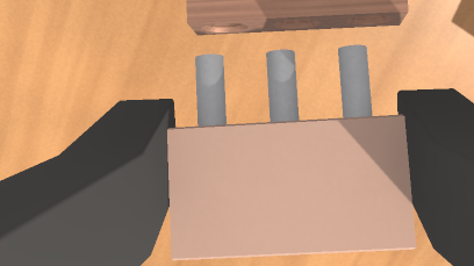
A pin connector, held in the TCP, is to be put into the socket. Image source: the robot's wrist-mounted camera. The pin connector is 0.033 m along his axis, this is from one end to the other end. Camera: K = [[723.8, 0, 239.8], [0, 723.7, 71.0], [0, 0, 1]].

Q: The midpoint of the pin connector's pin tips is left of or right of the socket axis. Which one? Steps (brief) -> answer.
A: Leading end at (280, 52), socket at (296, 24)
Gap along the axis ≈ 4.4 mm
Pushed straight in, it lands at (279, 27)
Its miss has a component of 17.6 px left
Scale that way ≈ 5.99 px/mm
Offset = 17.6 / 5.99 = 2.9 mm
=> left
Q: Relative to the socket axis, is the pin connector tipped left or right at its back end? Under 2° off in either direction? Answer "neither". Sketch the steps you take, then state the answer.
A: Leading end at (280, 52)
30 mm back along its center line: (291, 235)
If it were straight, that would be at (287, 235)
The difference has a component of 3.7 px right
At about 6.21 px/mm, that's 3.7 / 6.21 = 0.6 mm
Its back end leans asin(0.6 / 30) = 1° that way, so its leading end points left
=> neither
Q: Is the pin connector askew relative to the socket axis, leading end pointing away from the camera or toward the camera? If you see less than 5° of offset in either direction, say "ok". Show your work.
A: Leading end at (280, 52)
30 mm back along its center line: (291, 235)
If it were straight, that would be at (287, 235)
The difference has a component of 0.6 px toward the camera
At about 0.55 px/mm, that's 0.6 / 0.55 = 1.1 mm
Its back end leans asin(1.1 / 30) = 2° that way, so its leading end points away from the camera
=> ok
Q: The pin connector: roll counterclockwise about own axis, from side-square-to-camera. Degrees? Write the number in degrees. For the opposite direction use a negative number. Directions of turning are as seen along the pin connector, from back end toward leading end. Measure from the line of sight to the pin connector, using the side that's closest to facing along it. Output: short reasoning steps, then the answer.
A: Across its leading end, its midline runs from (196, 57) to (365, 47)
Square to the camera, that would run from (196, 57) to (365, 47)
So it's rolled about 0°
=> 0
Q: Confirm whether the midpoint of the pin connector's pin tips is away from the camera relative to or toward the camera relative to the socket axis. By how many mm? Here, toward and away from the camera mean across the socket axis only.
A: 1.7 mm away
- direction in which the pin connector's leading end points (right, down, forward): [-0.05, -0.98, 0.18]
